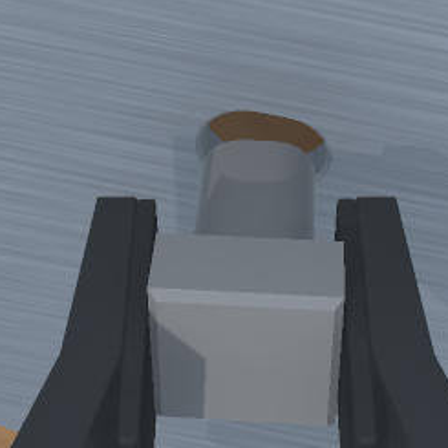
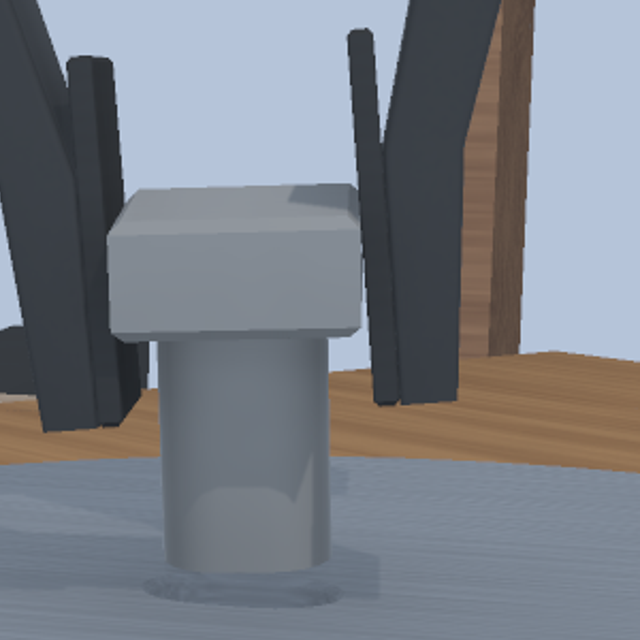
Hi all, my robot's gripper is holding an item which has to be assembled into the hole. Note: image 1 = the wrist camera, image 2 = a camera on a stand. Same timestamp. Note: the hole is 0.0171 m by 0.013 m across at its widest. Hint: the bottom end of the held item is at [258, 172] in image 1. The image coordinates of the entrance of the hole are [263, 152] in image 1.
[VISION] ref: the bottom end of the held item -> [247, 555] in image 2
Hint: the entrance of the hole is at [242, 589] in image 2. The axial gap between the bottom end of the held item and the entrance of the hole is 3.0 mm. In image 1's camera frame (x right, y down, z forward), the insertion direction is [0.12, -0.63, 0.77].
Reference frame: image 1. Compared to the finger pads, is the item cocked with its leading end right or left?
Right

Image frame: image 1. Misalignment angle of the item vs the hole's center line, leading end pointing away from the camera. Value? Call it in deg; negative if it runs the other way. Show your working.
Leading end at [258, 172]
30 mm back along its center line: [245, 352]
If it were straight, that would be at [232, 366]
The difference has a component of 14.5 px toward the camera
At about 5.28 px/mm, that's 14.5 / 5.28 = 2.7 mm
Its tail end leans asin(2.7 / 30) = 5° that way, so its leading end points away from the camera
Answer: 5

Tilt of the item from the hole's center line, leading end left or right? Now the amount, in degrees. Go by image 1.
Left, 2°

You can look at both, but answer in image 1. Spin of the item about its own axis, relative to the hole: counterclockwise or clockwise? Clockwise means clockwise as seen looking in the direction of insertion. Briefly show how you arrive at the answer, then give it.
Across its leading end, its midline runs from [202, 170] to [314, 175]
Matched to the hole, that would run from [203, 163] to [313, 181]
So it's rolled about 9° counterclockwise
Answer: Counterclockwise

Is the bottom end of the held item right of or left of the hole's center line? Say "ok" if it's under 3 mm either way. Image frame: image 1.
ok

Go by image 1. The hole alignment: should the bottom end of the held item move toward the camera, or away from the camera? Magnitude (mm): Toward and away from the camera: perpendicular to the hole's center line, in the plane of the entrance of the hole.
Toward, 0.8 mm
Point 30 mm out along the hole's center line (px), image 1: [238, 341]
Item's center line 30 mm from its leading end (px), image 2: [238, 222]
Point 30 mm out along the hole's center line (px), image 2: [251, 253]
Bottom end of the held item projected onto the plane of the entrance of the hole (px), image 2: [246, 588]
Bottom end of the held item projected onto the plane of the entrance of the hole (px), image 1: [260, 156]

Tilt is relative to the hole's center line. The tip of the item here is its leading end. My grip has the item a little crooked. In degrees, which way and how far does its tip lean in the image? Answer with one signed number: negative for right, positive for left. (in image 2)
-3°
